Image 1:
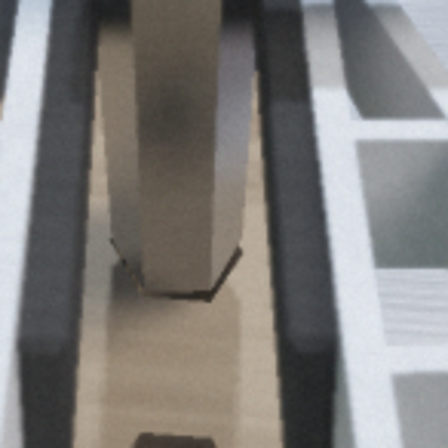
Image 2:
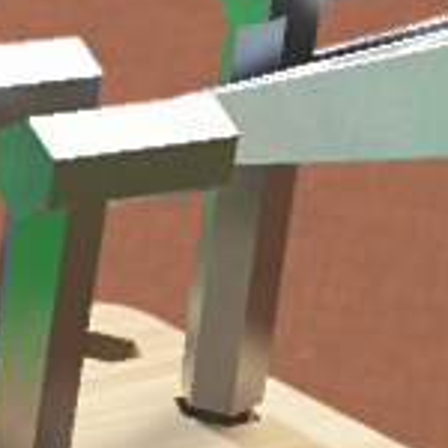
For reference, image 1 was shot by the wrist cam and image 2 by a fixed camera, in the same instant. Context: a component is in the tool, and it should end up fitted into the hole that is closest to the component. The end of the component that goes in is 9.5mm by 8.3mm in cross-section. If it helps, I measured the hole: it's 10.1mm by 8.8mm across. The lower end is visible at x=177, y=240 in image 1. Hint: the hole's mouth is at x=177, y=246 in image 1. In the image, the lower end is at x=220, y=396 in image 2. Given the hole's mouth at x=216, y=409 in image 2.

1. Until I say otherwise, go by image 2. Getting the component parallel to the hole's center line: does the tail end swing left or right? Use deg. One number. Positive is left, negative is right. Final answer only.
-1.7
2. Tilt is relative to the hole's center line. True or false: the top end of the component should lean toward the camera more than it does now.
False
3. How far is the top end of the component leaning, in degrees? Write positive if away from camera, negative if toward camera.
-12.3°
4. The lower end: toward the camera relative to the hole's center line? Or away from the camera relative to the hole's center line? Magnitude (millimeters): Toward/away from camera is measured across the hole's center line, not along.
Toward, 0.6 mm
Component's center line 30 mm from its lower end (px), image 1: x=176, y=45
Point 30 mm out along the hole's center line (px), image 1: x=262, y=8
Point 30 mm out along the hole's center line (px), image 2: x=261, y=147
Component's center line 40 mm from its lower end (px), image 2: x=264, y=69
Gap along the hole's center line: 1.8 mm
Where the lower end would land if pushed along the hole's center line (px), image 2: x=218, y=411
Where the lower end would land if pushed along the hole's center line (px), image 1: x=172, y=252
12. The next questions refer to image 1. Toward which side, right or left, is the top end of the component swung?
left
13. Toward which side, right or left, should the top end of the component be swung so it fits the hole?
right
